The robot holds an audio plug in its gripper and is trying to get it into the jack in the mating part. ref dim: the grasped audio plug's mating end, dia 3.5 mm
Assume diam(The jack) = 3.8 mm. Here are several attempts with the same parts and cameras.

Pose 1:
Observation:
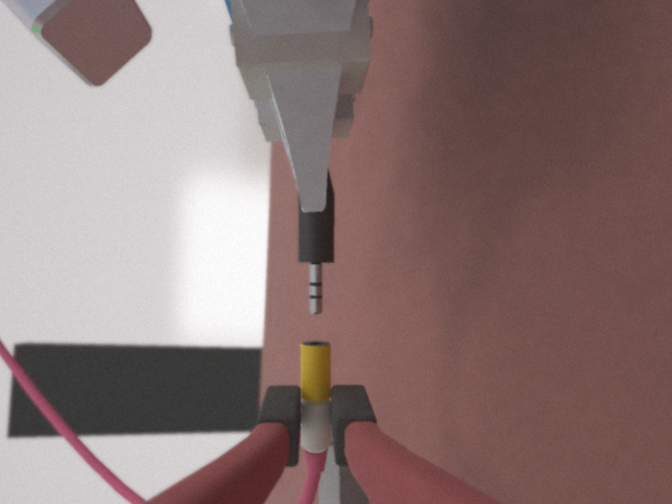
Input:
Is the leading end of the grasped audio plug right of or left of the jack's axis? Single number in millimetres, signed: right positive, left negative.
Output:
+0.1
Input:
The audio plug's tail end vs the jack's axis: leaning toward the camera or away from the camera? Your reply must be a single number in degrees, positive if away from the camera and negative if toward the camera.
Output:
0
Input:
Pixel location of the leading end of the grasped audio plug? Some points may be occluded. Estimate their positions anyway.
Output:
(316, 313)
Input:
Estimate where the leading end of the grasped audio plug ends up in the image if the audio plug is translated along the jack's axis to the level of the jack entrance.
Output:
(316, 343)
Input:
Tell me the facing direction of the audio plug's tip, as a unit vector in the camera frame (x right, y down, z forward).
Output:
[0.00, 1.00, 0.09]

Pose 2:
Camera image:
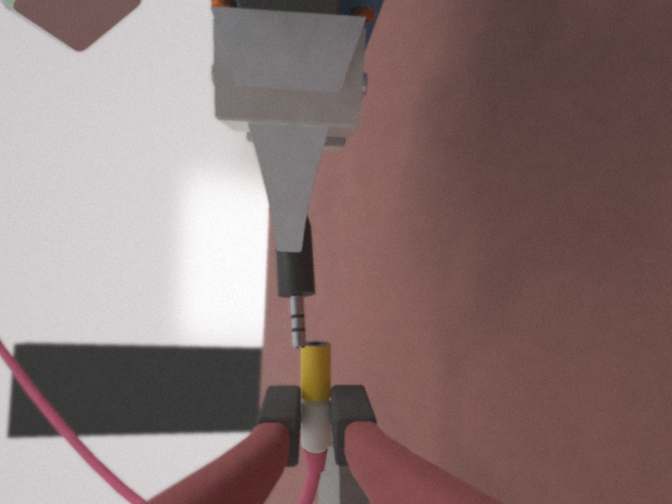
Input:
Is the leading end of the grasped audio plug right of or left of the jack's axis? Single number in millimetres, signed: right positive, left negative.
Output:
-4.3
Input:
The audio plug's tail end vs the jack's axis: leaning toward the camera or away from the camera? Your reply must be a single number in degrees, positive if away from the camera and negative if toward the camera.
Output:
+14
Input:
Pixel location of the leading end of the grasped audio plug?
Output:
(299, 348)
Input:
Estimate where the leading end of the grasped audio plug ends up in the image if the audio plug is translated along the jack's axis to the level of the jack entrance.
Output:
(299, 350)
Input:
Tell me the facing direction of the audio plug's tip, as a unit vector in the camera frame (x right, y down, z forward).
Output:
[0.07, 0.99, -0.15]

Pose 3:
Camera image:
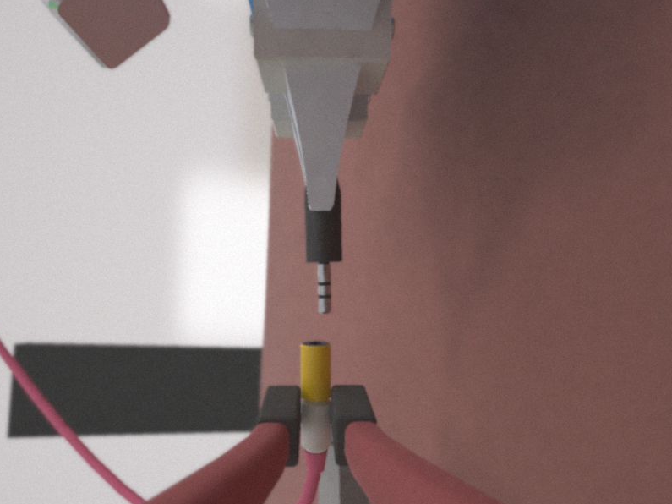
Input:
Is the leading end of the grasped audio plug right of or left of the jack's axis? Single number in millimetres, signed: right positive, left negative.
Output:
+2.6
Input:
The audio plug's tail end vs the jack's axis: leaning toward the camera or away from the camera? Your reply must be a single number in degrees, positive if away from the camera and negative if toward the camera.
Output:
-1
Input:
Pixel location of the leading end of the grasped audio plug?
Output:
(325, 313)
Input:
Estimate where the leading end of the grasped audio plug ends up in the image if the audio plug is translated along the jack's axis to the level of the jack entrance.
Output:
(325, 344)
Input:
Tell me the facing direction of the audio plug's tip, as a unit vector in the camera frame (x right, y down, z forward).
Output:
[0.02, 0.99, 0.11]

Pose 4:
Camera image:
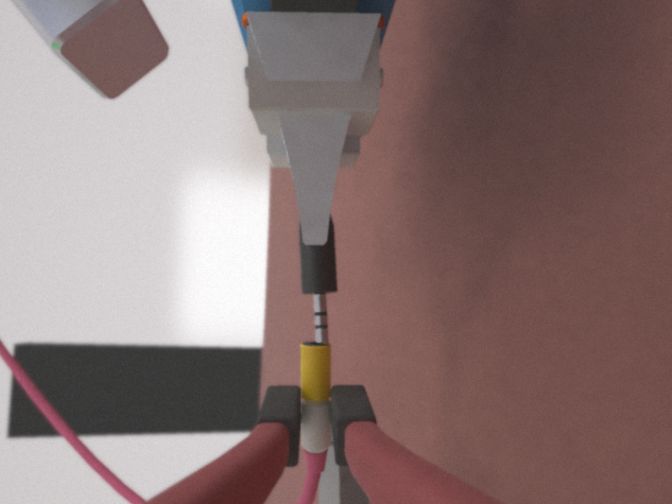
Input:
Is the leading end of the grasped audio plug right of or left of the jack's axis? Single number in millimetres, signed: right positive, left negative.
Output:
+1.8
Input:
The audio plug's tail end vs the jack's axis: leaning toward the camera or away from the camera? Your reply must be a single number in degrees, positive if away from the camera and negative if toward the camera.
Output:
+7
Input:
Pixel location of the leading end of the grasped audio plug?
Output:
(322, 343)
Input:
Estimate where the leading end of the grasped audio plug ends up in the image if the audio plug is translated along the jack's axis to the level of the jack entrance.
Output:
(322, 344)
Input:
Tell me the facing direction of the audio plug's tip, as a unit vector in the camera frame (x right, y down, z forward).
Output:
[0.05, 1.00, -0.04]

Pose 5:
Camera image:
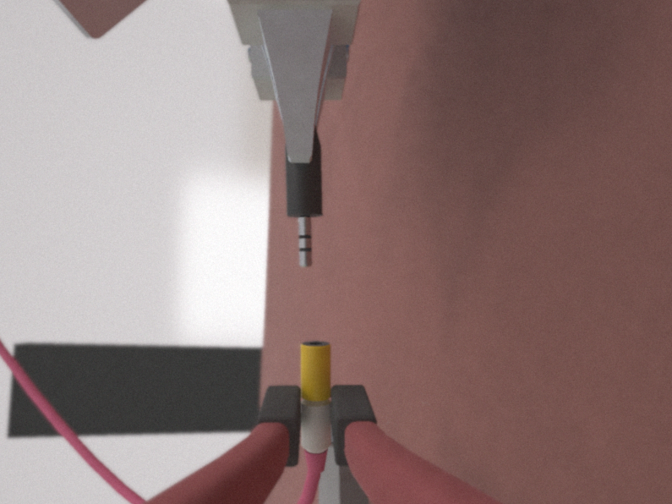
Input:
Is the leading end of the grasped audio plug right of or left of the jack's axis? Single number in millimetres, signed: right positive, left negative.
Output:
-2.7
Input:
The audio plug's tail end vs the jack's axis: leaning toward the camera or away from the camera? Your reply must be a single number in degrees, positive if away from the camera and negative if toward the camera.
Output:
0
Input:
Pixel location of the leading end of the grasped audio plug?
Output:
(306, 266)
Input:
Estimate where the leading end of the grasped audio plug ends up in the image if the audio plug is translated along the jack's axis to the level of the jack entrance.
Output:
(306, 342)
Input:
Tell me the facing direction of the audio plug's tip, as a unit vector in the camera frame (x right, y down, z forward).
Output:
[0.02, 1.00, 0.09]
